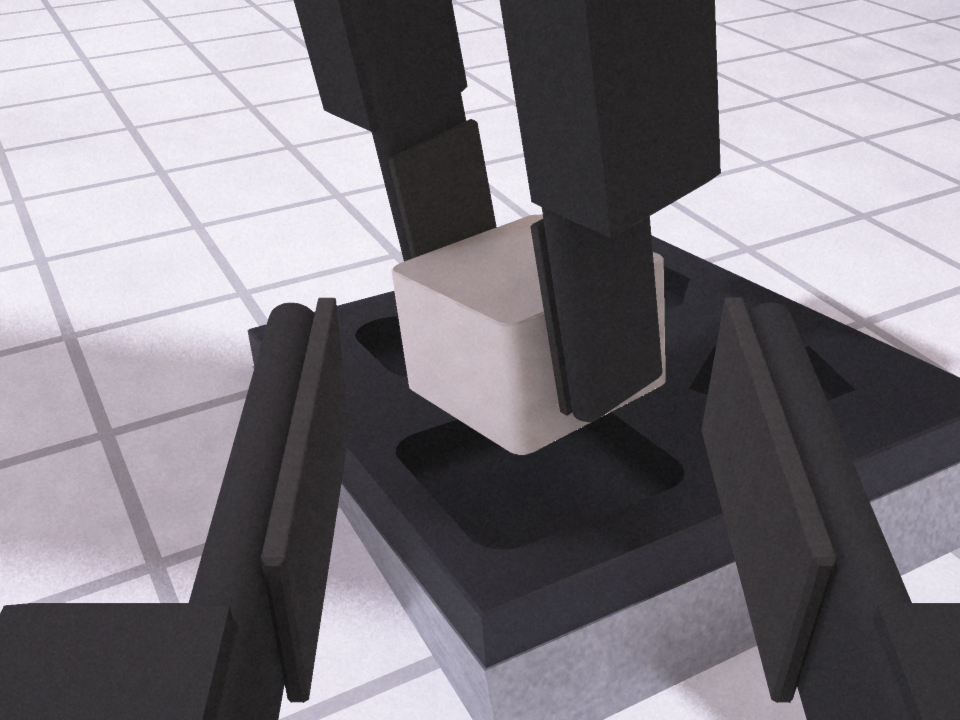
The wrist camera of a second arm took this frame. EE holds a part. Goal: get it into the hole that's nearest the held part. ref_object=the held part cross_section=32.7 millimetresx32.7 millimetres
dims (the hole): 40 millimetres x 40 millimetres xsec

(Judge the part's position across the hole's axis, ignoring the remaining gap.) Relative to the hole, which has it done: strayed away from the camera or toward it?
away

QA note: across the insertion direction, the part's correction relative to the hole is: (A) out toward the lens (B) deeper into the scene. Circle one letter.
A

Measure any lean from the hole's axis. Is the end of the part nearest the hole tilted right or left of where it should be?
right

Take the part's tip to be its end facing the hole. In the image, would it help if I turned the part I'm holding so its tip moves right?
No

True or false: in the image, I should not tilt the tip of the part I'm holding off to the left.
False

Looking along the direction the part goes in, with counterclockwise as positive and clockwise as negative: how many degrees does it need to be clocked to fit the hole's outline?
-9°

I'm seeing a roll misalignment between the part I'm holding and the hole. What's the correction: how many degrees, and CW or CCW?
9° CW

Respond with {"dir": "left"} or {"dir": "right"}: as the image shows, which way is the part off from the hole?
{"dir": "right"}

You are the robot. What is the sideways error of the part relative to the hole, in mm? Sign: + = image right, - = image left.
+0.6 mm

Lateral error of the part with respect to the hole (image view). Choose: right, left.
Right
